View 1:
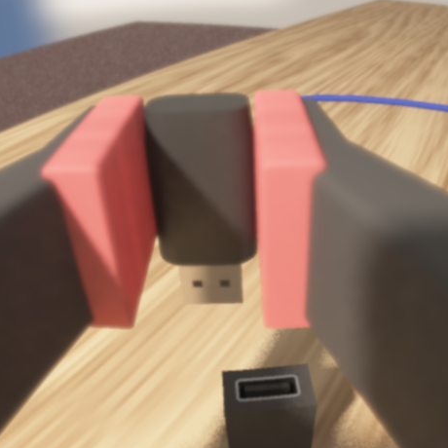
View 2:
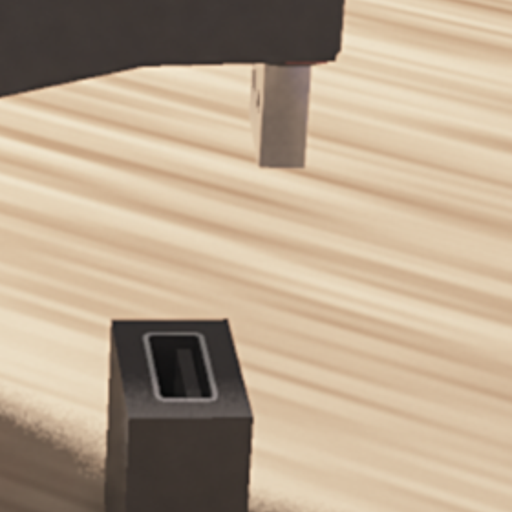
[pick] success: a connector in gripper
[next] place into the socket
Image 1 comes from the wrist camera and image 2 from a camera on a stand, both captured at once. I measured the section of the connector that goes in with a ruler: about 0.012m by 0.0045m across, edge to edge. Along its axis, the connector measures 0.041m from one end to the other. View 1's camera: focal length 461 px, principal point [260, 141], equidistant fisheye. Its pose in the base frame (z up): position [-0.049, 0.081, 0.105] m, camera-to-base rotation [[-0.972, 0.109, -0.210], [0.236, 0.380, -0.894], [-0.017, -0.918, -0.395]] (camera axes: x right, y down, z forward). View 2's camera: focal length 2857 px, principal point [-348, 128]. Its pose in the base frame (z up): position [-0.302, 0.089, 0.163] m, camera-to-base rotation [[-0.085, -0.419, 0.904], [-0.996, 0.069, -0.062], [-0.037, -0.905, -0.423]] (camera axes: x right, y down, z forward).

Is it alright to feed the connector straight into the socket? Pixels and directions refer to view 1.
No. Twist the connector 3 degrees counterclockwise, as seen from its back end. Shift the connector 9.8 mm right and 9.5 mm to the near side. Then slide it straight in.
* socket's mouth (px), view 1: [267, 388]
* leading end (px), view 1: [213, 297]
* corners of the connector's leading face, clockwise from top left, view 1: [185, 290], [243, 289], [243, 304], [183, 305]
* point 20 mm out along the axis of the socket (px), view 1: [266, 326]
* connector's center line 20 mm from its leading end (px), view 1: [205, 214]
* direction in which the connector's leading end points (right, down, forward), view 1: [0.02, 0.92, 0.40]
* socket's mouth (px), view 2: [179, 366]
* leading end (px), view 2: [276, 143]
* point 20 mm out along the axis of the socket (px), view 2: [188, 183]
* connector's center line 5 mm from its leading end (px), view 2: [279, 97]
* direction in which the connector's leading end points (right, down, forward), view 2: [0.04, 0.91, 0.42]
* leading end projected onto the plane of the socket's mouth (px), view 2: [265, 318]
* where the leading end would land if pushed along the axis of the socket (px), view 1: [220, 358]
